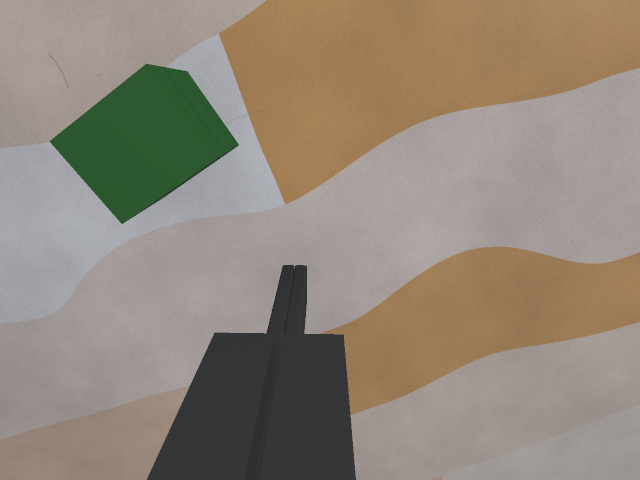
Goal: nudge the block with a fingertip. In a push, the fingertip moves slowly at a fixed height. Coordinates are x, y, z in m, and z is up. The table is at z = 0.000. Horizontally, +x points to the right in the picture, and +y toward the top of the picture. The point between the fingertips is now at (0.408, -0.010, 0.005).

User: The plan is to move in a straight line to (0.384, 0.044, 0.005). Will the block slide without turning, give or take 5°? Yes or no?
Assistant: No
